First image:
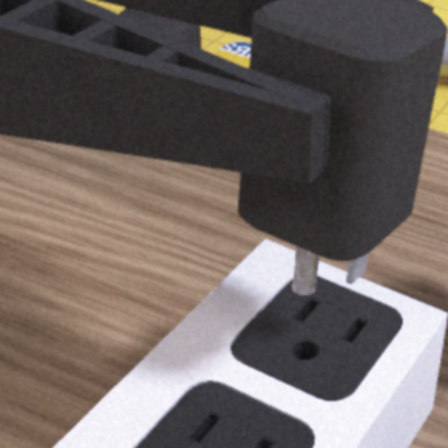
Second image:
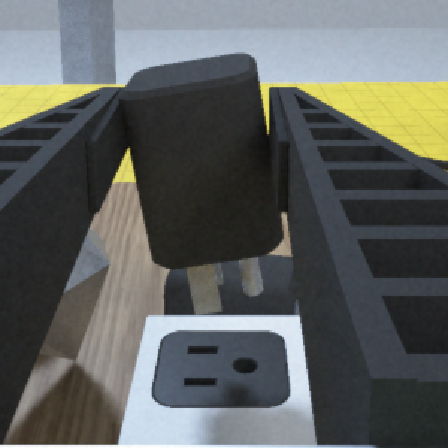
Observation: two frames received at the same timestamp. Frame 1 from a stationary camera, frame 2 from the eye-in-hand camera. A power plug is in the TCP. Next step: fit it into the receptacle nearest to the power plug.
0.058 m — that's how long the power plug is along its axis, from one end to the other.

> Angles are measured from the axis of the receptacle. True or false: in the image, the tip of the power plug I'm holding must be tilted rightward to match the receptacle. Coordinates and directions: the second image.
False

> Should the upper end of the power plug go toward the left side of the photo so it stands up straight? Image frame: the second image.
No

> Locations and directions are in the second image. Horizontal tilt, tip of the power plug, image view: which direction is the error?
Right

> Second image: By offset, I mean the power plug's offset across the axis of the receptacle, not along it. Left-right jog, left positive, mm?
2.2 mm
